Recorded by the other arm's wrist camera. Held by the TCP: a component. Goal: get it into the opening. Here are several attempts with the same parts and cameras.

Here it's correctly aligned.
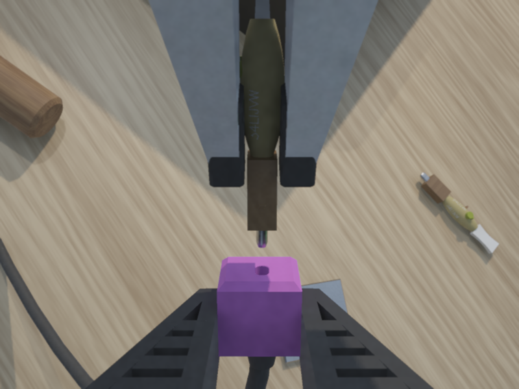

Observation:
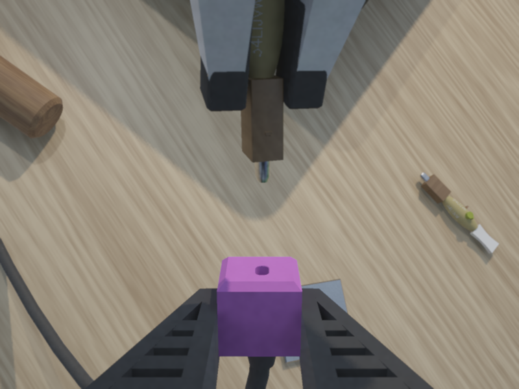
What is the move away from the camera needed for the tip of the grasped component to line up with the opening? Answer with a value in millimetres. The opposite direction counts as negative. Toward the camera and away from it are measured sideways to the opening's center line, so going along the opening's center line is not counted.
4.9
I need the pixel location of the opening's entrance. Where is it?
[261, 270]
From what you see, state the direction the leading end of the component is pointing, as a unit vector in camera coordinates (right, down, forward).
[0.02, 0.94, 0.33]
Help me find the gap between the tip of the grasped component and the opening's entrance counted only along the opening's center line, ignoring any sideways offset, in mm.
20.4 mm

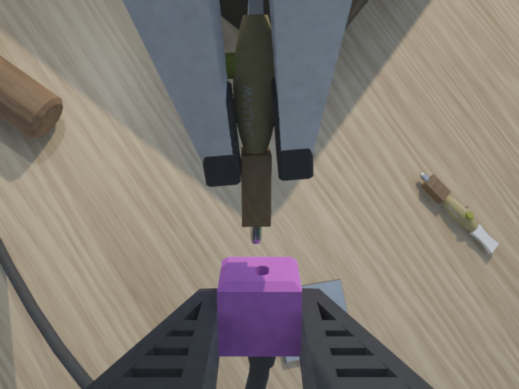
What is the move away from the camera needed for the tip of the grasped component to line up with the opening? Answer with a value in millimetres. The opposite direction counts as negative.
-0.4
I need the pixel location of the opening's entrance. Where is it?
[261, 270]
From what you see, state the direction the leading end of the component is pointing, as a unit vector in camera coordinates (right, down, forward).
[0.00, 0.95, 0.30]
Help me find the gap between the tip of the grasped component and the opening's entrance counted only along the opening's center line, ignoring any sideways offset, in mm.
6.2 mm

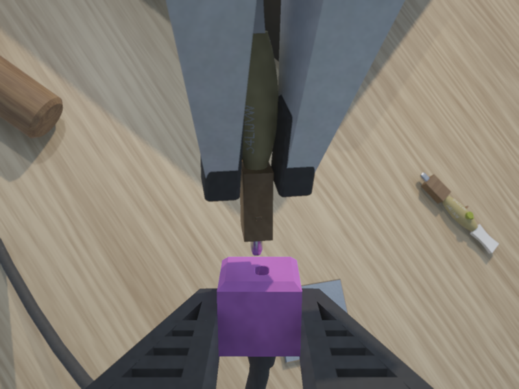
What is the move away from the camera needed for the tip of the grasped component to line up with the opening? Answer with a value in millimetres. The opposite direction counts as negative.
-0.7
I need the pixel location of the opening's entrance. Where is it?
[261, 270]
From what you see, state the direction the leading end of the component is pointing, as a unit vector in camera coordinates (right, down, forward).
[0.00, 0.93, 0.38]
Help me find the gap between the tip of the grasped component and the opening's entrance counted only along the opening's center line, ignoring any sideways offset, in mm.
3.6 mm

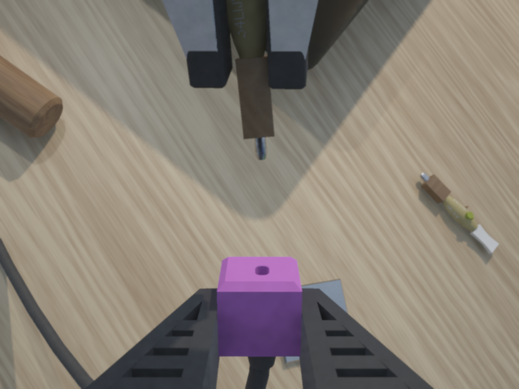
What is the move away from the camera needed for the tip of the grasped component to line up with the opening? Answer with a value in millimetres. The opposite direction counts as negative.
0.2
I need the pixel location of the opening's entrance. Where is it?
[261, 270]
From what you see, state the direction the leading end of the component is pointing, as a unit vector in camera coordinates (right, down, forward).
[0.09, 0.95, 0.30]
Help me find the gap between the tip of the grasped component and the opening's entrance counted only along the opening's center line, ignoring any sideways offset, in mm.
23.4 mm

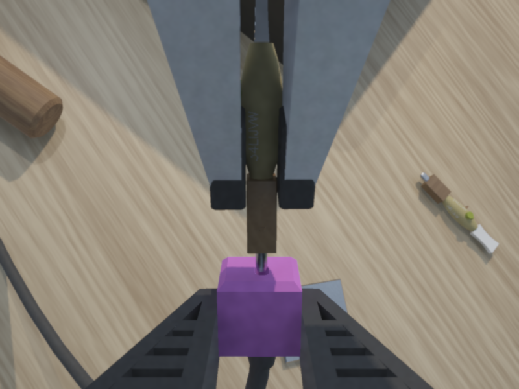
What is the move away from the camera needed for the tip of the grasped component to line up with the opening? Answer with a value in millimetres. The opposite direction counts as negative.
2.9
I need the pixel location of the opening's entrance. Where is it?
[261, 270]
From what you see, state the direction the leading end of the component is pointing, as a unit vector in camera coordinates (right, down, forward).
[0.00, 0.98, 0.21]
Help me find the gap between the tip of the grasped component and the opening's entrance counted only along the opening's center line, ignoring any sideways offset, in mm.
1.5 mm

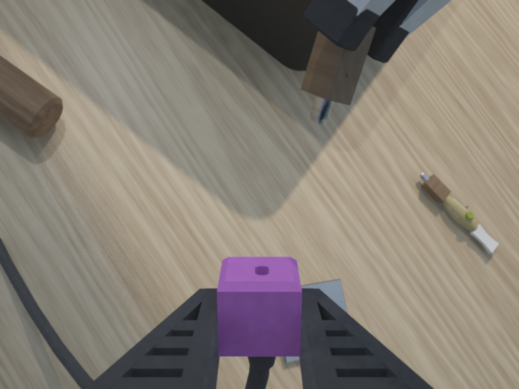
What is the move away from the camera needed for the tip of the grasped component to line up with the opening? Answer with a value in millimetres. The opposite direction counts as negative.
-0.6
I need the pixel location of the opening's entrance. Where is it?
[261, 270]
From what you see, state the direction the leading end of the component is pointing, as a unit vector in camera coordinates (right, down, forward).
[-0.27, 0.92, 0.28]
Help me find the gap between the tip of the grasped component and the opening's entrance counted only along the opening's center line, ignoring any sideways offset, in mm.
30.2 mm

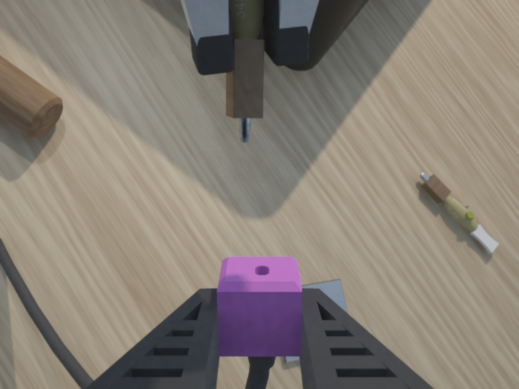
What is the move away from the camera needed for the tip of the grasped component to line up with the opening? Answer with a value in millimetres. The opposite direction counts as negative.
-2.1
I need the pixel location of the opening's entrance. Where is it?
[261, 270]
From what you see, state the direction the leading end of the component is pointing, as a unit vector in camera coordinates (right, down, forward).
[-0.01, 0.98, 0.21]
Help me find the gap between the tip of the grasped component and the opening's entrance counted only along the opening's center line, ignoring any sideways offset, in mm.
26.1 mm
